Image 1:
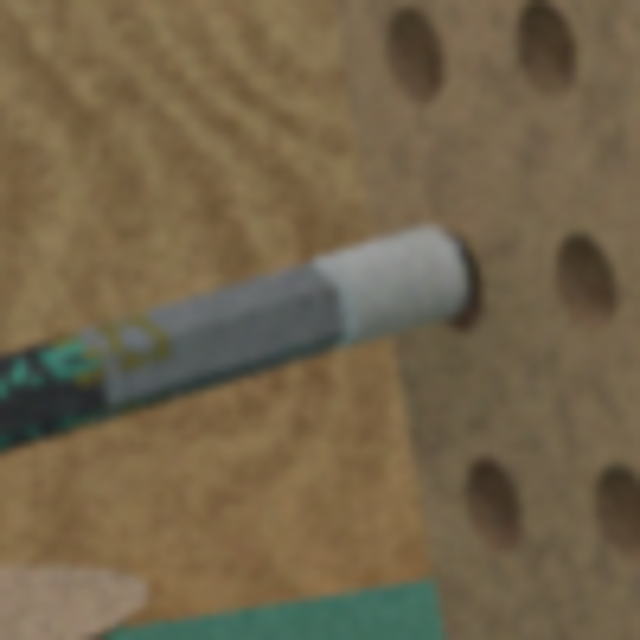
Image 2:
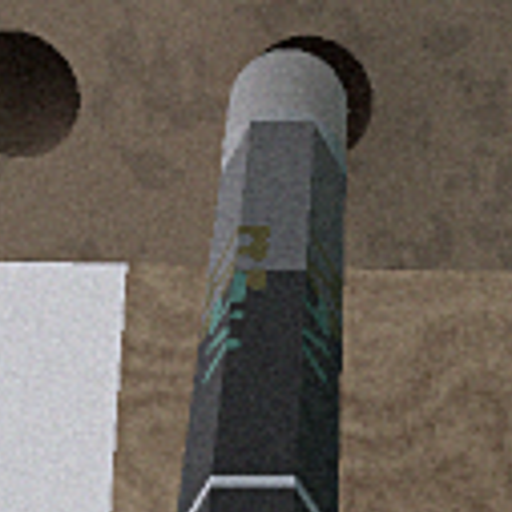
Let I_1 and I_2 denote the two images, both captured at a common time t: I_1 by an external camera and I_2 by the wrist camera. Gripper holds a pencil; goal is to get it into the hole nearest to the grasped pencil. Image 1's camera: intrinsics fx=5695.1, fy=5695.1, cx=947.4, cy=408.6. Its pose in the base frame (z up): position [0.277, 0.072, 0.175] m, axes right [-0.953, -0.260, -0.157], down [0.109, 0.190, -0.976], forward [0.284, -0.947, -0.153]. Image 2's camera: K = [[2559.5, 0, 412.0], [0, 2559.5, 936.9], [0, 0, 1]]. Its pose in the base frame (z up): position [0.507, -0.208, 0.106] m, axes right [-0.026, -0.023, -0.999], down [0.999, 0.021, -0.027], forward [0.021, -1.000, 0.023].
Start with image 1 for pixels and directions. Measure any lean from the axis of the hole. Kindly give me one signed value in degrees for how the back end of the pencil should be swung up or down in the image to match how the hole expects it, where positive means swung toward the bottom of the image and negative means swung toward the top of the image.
-3°
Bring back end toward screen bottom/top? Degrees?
Toward screen top, 3°
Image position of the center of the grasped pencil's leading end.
(448, 268)
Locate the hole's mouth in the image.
(454, 282)
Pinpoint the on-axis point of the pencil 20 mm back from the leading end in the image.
(253, 327)
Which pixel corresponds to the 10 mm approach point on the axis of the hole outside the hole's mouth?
(357, 306)
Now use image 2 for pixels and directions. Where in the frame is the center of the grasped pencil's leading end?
(289, 103)
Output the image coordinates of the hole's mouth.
(308, 100)
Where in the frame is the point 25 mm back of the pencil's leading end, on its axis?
(277, 247)
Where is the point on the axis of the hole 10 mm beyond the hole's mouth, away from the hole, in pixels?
(298, 153)
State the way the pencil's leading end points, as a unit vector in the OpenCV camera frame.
[-0.01, -0.60, 0.80]
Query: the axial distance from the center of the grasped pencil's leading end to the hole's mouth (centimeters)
0.03
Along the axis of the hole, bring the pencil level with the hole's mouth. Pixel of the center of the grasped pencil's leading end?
(289, 102)
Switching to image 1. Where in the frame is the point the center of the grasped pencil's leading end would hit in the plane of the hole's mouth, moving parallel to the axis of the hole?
(450, 267)
